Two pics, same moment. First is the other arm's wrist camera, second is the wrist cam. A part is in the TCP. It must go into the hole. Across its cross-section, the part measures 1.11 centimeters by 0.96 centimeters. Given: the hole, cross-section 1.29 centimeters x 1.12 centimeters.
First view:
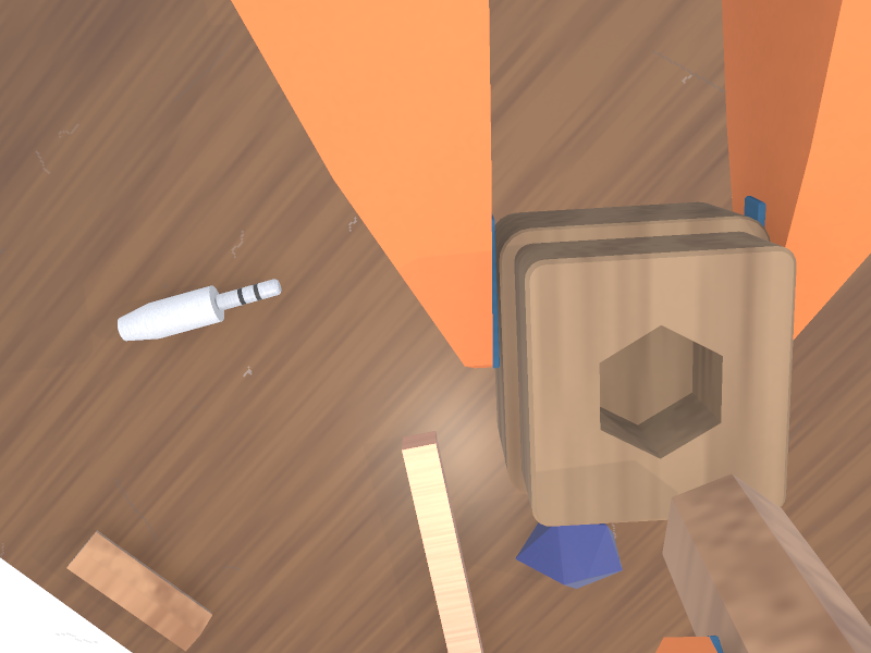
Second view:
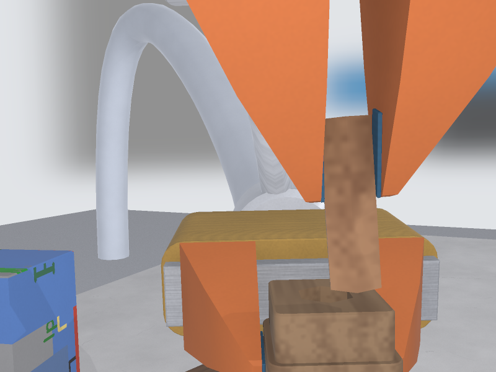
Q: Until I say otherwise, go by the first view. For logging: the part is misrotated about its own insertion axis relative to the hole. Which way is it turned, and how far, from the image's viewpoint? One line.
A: clockwise 8.1 degrees
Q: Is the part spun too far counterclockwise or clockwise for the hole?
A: Clockwise
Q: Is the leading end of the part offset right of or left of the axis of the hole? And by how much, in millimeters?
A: Right, 4.7 mm
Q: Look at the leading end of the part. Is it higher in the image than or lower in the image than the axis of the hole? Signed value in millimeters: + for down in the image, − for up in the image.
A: 11.2
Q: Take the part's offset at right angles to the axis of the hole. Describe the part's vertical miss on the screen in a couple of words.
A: Too far down
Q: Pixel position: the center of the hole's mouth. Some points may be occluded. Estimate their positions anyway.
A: [660, 393]
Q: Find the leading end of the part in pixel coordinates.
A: [721, 531]
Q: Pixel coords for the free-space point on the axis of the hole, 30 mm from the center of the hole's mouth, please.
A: [797, 558]
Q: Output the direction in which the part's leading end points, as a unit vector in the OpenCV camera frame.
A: [0.05, -0.24, 0.97]
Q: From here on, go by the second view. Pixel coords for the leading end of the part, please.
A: [354, 284]
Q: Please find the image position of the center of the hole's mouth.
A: [325, 293]
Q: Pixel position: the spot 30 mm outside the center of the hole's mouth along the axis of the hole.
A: [323, 159]
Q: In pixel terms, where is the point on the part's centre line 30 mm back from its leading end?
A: [344, 133]
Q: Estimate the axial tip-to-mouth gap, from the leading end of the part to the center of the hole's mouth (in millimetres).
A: 5.2 mm
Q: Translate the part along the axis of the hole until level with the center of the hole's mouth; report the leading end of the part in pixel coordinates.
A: [354, 310]
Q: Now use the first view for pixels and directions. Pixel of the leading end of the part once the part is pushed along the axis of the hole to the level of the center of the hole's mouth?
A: [703, 505]
